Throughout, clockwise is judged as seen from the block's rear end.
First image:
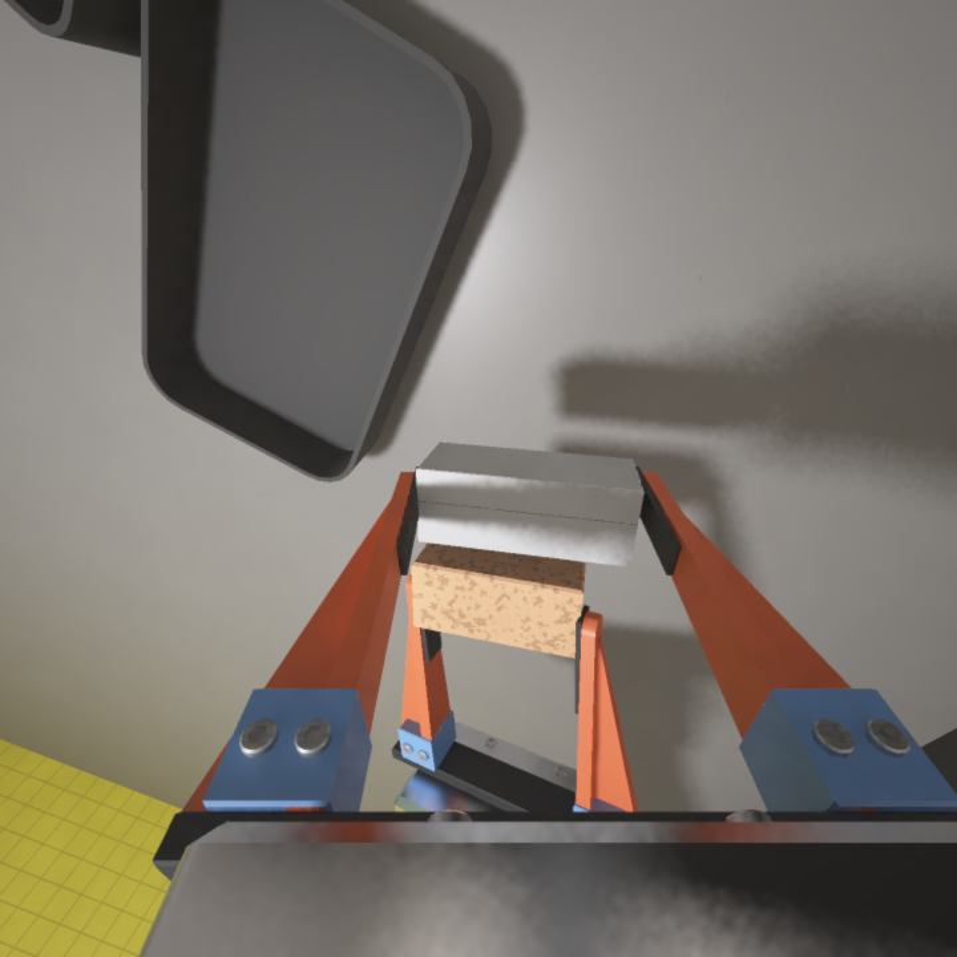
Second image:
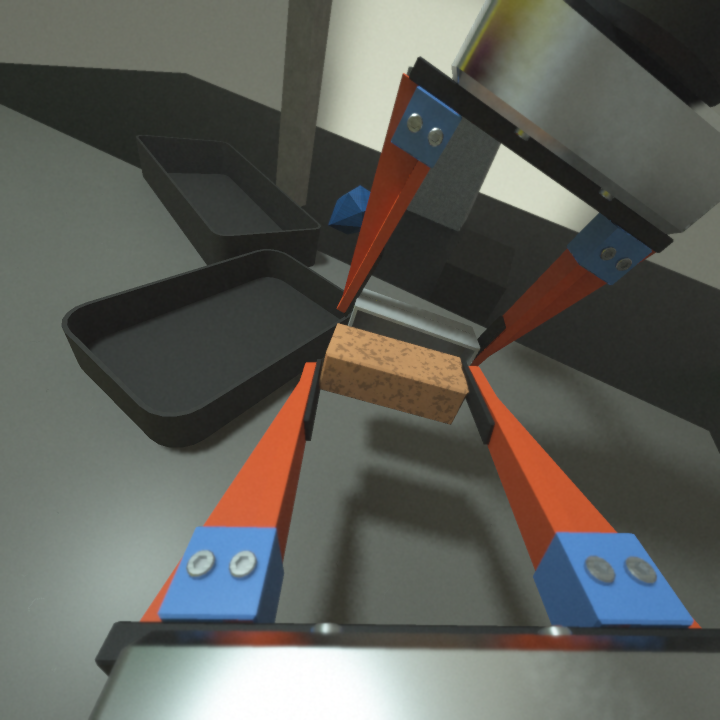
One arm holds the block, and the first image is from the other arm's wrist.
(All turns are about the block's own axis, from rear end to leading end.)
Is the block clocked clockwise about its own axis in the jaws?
yes
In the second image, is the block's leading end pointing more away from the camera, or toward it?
away
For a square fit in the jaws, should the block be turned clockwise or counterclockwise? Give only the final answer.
counterclockwise
